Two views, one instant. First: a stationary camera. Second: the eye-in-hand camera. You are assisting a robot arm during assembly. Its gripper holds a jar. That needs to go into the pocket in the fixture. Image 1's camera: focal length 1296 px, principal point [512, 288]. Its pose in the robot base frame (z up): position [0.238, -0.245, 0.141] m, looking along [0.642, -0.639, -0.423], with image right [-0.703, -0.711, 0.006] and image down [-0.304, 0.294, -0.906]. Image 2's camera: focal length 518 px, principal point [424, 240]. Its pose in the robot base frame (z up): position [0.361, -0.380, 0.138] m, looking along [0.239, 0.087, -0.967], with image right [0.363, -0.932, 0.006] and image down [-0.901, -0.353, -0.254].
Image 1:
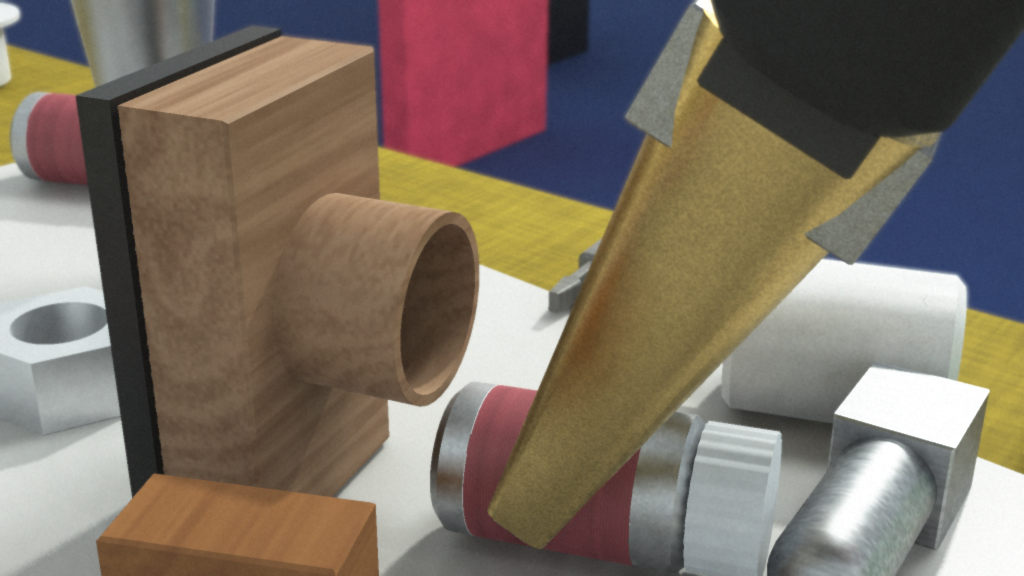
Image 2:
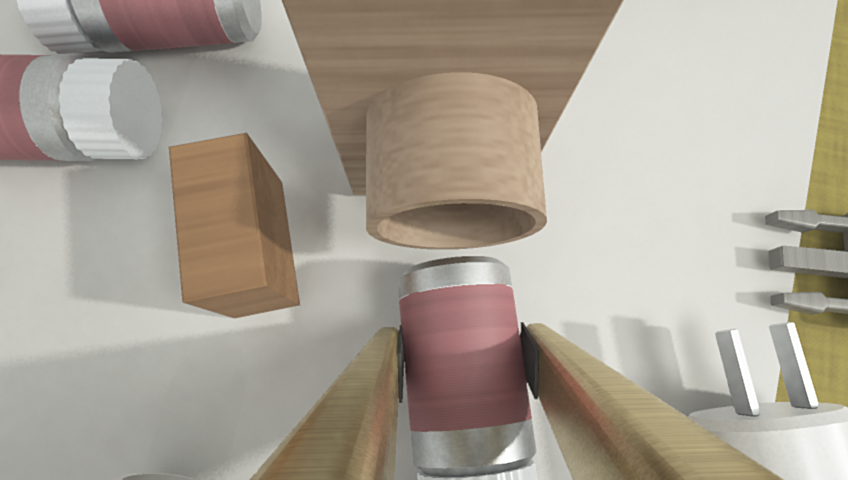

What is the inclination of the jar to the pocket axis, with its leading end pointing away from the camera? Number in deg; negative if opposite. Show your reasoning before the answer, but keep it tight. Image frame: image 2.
If it were straight, the jar would be seen about 79° from end-on
It's seen about 78° from end-on
Its tail end leans 79 - 78 = 1° nearer to the camera, so its leading end points further from the camera
Final answer: 1

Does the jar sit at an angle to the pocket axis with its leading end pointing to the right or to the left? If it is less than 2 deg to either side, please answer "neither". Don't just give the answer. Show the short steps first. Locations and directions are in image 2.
Leading end at [452, 268]
30 mm back along its center line: [467, 397]
If it were straight, that would be at [457, 397]
The difference has a component of 9.9 px to the right
At about 4.42 px/mm, that's 9.9 / 4.42 = 2.2 mm
Its tail end leans asin(2.2 / 30) = 4° that way, so its leading end points to the left
Final answer: Left

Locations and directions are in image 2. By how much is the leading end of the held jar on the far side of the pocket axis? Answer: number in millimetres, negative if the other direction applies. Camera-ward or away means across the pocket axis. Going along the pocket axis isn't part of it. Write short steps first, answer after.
Image 2: leading end at [452, 268], pocket at [455, 228]
Image 1: leading end at [453, 454], pocket at [439, 309]
Let g be the gap along the axis, d the offset away from image 2's camera, and s the offset to the right in image 2
s ≈ -1.1 mm
In image 2 it looks 9.5 mm out along the axis: 0.96 g + 0.27 d = 9.5
In image 1 it looks 25.1 mm across the axis (down is positive): 0.84 d - 0.54 s = 25.1
Solving: g = 1.7 mm, d = 29.2 mm
Final answer: 29.2

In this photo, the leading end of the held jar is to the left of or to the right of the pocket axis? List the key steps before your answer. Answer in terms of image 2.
Leading end at [452, 268], pocket at [455, 228]
Gap along the axis ≈ 1.6 mm
Pushed straight in, it lands at [452, 261]
Its miss has a component of 4.9 px to the left
Scale that way ≈ 4.65 px/mm
Offset = 4.9 / 4.65 = 1.1 mm
Final answer: Left
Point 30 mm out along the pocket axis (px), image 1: [606, 341]
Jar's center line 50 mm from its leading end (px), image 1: [730, 501]
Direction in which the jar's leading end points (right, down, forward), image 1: [-0.95, -0.12, 0.29]
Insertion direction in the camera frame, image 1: [-0.92, -0.17, 0.34]
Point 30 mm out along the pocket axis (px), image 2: [462, 394]
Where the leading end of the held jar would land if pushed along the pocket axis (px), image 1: [445, 452]

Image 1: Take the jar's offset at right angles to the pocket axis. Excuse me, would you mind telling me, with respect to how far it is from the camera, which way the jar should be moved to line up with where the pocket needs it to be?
Nearer the camera

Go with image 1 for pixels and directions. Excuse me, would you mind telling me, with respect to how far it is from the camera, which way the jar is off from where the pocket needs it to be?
Too far from the camera
